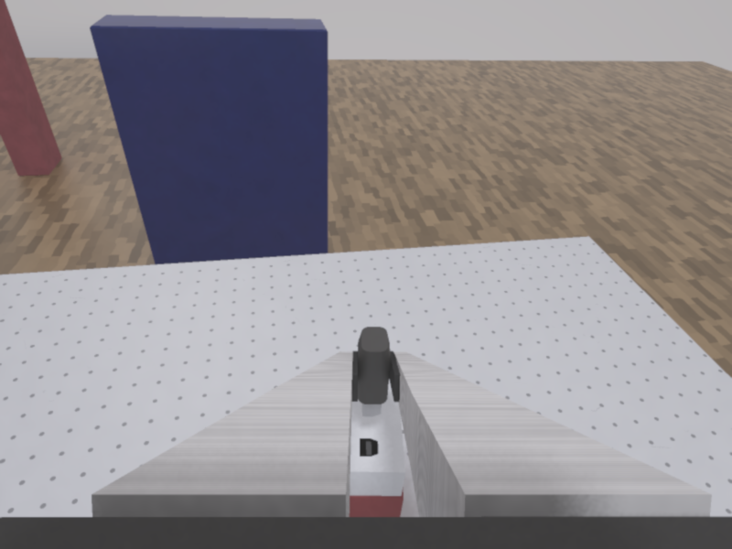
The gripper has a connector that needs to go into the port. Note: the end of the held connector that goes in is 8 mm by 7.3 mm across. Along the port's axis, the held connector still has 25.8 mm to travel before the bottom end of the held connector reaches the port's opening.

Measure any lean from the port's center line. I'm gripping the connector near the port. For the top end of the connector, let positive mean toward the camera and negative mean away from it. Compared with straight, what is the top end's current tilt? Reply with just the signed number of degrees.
2
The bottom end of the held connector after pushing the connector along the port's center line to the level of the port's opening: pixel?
(368, 445)
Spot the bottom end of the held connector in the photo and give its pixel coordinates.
(371, 408)
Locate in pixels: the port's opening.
(368, 447)
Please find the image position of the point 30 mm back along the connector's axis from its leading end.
(373, 358)
